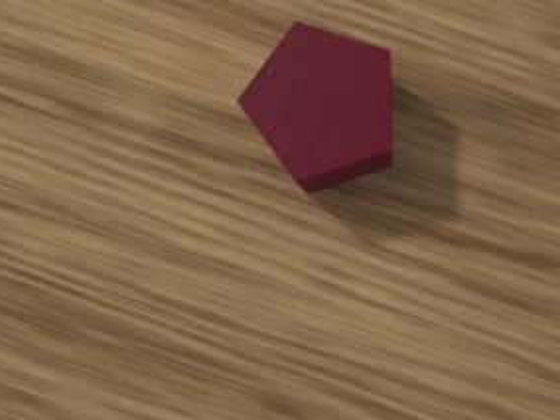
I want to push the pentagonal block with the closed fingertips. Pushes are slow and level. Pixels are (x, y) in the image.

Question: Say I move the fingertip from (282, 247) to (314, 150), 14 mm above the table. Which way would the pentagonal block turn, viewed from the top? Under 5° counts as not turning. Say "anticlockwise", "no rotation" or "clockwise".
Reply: no rotation

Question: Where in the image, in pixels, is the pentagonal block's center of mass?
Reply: (326, 112)
